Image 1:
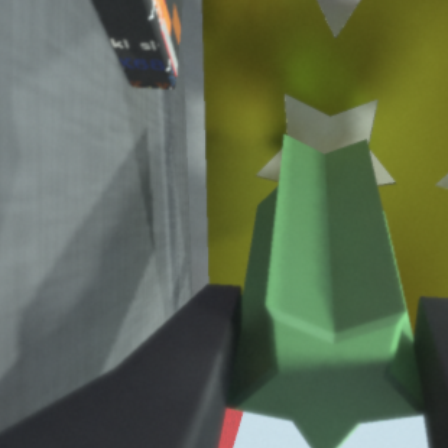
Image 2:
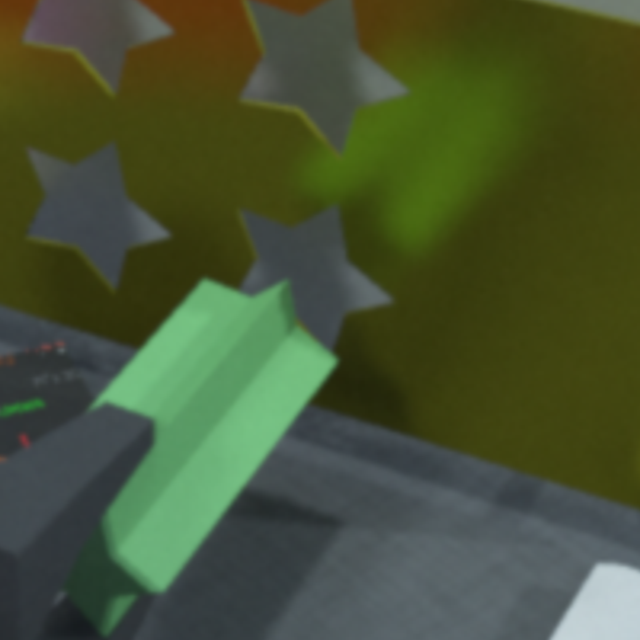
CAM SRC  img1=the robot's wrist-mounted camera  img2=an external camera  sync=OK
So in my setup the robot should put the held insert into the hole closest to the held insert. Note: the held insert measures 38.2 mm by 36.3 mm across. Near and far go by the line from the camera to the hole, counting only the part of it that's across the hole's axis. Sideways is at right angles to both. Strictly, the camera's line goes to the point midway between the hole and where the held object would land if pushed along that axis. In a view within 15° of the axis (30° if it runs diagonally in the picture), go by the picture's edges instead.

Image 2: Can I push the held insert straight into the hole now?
Yes. It's lined up and straight, so slide it straight in.
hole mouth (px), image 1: (327, 158)
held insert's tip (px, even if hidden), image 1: (322, 187)
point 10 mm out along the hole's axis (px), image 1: (328, 169)
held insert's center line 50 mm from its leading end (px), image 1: (325, 269)
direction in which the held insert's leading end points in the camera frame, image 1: [-0.03, -0.49, 0.87]
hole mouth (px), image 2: (304, 276)
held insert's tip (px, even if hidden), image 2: (265, 334)
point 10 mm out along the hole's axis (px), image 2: (288, 296)
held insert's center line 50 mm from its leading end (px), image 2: (171, 448)
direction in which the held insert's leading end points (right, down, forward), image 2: [0.45, -0.42, 0.79]
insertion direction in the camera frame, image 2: [0.45, -0.42, 0.79]
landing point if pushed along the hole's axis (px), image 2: (306, 283)
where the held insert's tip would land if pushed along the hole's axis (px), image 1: (320, 159)
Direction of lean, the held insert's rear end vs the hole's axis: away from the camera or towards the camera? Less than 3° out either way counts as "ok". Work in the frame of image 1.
ok
